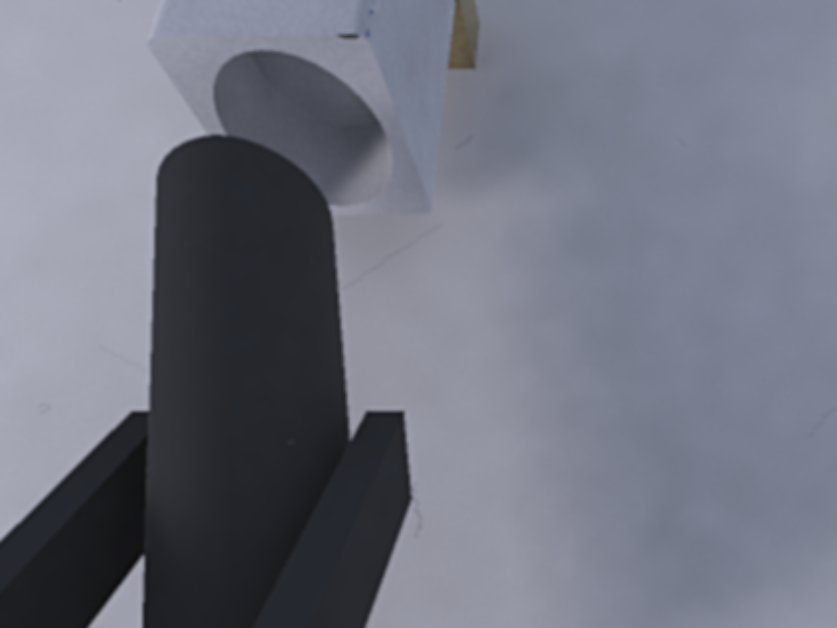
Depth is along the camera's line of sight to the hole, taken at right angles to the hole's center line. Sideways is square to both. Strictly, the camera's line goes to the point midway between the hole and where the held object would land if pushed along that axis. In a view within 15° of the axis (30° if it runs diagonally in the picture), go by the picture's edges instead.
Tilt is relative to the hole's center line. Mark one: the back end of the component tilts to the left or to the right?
right

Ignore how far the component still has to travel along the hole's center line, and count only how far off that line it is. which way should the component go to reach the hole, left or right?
right

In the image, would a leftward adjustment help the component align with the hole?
No

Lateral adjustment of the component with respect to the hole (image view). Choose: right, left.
Right

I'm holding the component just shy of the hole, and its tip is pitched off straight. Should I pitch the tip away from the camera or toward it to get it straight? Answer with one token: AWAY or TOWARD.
TOWARD

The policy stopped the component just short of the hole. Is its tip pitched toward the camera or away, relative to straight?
Its tip is pitched away from the camera.
